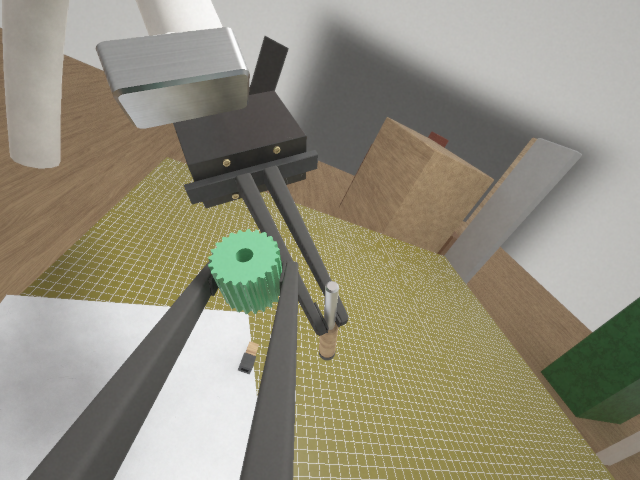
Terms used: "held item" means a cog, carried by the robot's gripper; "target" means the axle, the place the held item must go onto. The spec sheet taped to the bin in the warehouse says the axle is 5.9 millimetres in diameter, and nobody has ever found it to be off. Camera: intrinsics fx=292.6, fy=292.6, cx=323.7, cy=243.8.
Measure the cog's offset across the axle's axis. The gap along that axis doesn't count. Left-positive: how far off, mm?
31.9 mm

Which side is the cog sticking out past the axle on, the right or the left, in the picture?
left

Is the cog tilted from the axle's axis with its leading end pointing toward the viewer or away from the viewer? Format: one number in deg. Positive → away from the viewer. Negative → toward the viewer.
0

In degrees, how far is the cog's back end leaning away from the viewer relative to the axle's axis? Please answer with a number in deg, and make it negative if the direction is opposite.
0

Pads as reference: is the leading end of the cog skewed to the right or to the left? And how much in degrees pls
0 deg

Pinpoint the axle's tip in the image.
[332, 286]

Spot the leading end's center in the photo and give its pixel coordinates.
[254, 286]

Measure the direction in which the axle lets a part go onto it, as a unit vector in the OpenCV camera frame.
[-0.02, 0.63, 0.78]

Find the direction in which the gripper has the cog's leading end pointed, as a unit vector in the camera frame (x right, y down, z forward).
[-0.02, 0.63, 0.78]

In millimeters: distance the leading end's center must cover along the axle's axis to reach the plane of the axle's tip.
2.4 mm

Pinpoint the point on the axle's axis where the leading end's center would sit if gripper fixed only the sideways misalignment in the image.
[332, 283]

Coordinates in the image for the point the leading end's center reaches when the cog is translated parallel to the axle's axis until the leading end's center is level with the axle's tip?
[255, 289]
